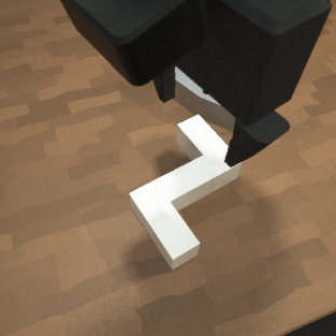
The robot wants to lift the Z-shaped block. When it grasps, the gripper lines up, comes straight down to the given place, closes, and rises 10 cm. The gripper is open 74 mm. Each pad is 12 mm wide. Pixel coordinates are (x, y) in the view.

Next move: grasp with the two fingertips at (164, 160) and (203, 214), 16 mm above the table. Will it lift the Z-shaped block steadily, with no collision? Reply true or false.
true
